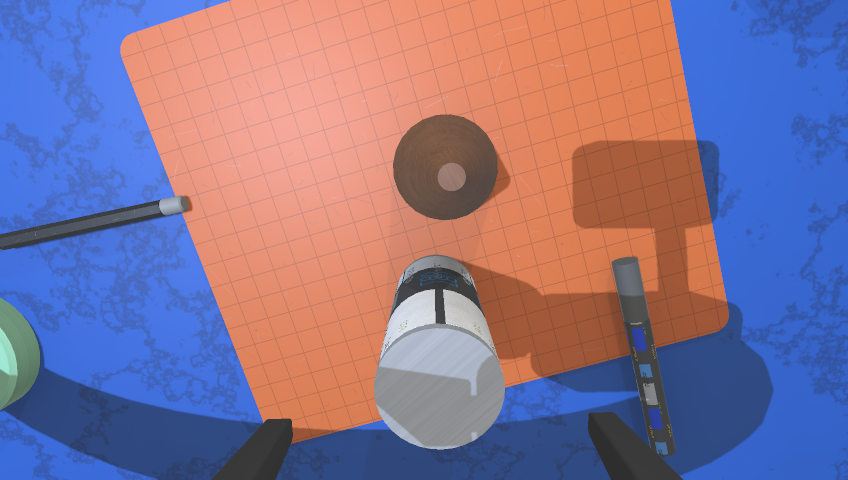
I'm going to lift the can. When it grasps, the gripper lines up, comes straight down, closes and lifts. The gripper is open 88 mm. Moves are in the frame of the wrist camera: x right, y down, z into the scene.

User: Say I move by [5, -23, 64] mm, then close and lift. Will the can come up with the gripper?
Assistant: No

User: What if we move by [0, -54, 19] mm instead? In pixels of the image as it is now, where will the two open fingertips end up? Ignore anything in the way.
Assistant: [307, 246] and [568, 239]

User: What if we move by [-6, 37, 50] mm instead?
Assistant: [311, 470] and [529, 466]

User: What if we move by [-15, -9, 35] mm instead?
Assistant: [277, 366] and [514, 361]
